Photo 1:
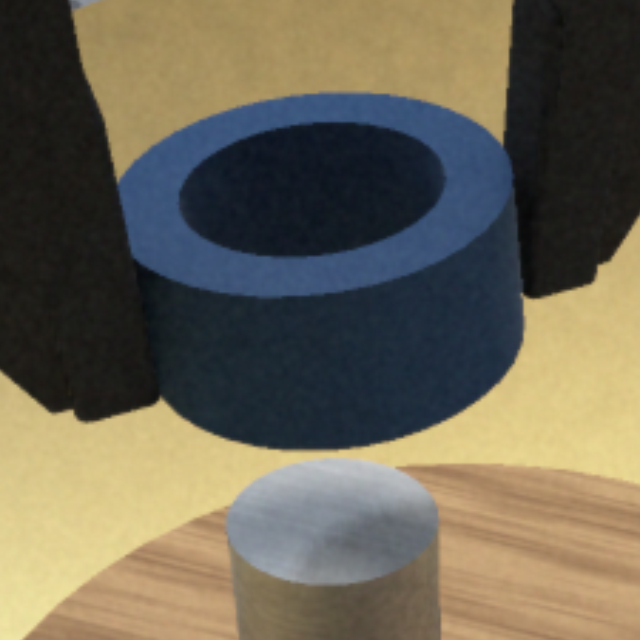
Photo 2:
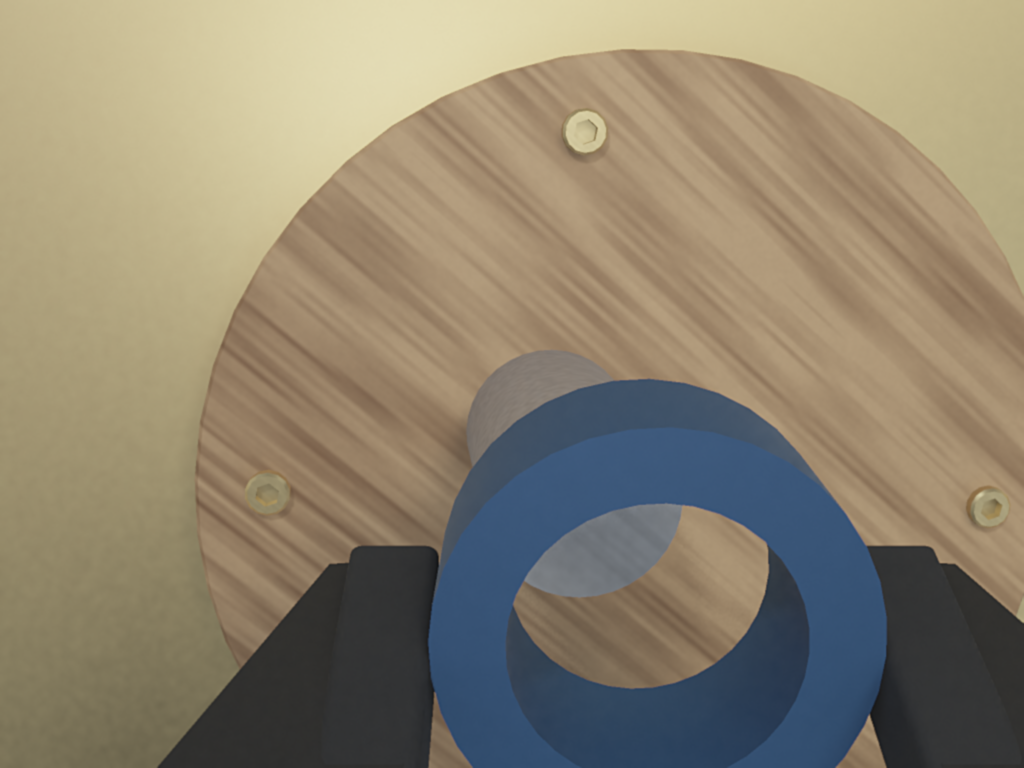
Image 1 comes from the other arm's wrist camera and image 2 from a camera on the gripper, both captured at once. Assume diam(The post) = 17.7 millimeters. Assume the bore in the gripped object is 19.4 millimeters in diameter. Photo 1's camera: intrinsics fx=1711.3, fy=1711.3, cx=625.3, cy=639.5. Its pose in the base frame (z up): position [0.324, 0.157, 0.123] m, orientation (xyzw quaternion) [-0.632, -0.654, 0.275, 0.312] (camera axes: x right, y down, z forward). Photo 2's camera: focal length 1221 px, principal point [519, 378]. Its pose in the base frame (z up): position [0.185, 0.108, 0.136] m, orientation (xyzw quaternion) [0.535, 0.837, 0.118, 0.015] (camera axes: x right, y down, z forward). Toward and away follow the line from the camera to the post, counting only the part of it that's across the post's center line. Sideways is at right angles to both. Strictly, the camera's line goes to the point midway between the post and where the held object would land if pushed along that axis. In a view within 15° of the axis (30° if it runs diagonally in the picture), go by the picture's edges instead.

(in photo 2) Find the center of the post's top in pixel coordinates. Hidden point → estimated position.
[583, 502]
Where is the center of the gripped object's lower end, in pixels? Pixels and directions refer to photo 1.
[338, 338]
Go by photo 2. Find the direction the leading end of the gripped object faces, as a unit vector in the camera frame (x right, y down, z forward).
[0.00, -0.23, 0.97]
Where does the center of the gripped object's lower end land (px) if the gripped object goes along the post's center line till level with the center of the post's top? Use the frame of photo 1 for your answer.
[348, 513]
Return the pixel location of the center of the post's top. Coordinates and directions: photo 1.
[333, 518]
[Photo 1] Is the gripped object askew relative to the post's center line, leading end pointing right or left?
Right
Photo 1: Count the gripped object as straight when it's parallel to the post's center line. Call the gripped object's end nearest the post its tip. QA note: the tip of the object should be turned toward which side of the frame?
Left
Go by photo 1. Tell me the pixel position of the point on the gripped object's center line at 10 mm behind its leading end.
[319, 225]
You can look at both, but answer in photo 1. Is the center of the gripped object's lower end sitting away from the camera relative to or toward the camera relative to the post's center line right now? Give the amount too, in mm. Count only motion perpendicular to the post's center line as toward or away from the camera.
Away, 0.7 mm
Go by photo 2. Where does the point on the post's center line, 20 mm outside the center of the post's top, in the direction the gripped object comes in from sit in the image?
[626, 589]
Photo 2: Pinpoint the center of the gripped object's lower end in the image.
[637, 568]
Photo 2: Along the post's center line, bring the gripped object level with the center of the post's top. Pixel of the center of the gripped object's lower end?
[600, 498]
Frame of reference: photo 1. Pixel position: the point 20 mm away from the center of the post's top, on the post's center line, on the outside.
[320, 310]
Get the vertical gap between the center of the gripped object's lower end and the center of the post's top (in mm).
17.0 mm
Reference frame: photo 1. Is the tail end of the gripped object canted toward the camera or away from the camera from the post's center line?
Toward
